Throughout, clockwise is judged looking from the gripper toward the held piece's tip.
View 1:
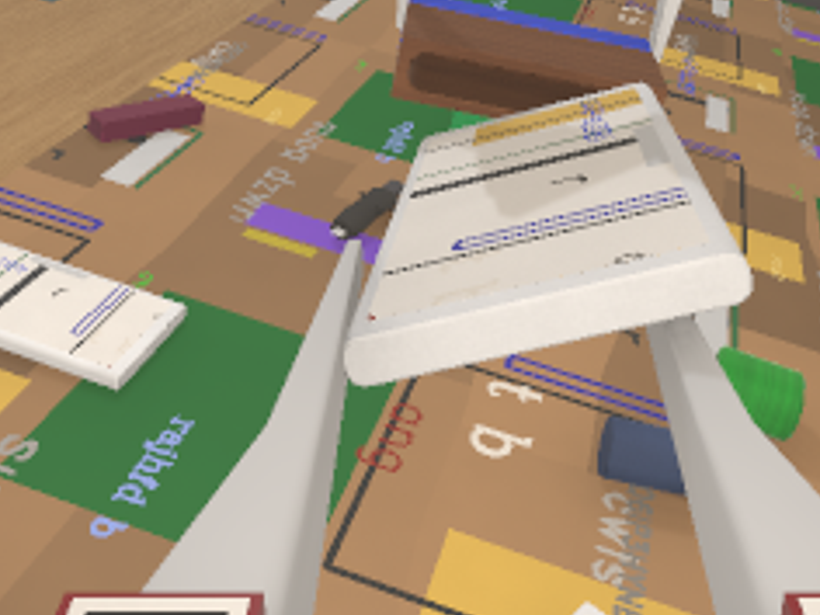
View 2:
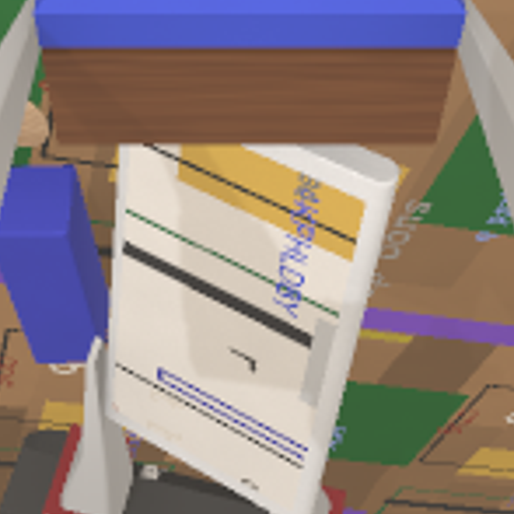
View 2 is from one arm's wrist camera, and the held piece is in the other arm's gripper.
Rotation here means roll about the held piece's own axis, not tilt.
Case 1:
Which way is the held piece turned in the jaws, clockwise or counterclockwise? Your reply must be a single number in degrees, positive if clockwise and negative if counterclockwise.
-15
